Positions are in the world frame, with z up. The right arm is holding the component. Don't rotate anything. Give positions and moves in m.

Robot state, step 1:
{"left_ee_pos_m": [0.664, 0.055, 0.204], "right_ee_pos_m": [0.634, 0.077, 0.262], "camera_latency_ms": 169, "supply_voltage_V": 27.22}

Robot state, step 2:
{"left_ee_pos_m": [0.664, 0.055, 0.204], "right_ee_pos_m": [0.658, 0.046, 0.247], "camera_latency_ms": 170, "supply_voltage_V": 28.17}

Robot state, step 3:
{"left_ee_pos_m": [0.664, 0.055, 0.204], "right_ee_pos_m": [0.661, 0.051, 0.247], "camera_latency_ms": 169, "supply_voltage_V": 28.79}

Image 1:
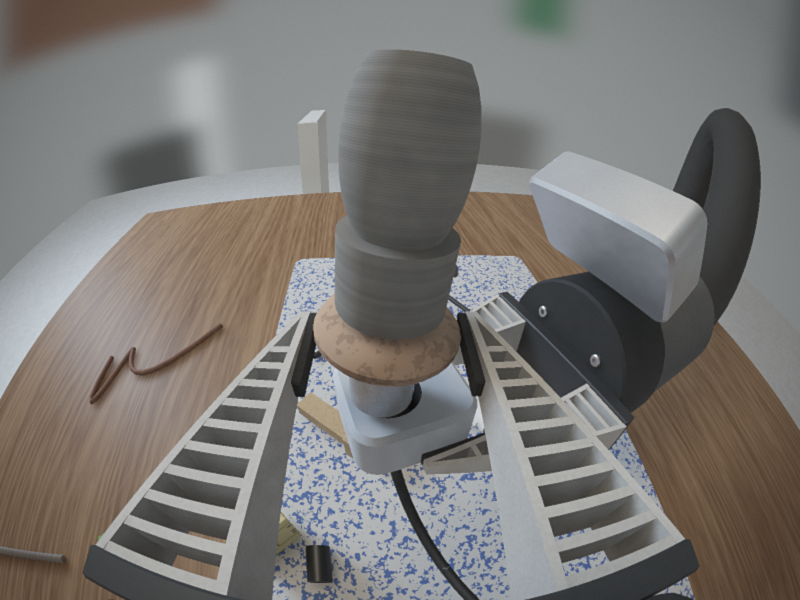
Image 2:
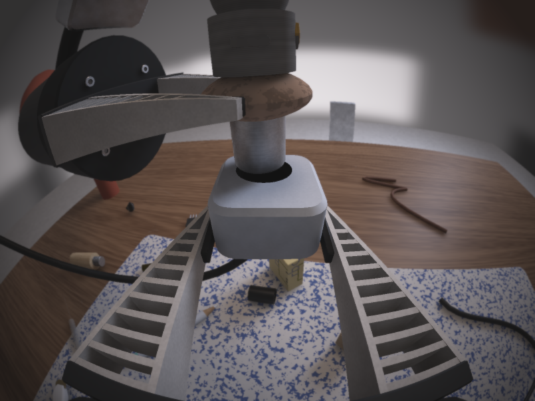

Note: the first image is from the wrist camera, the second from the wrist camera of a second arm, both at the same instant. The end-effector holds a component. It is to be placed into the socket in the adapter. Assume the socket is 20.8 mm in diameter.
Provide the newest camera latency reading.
169 ms
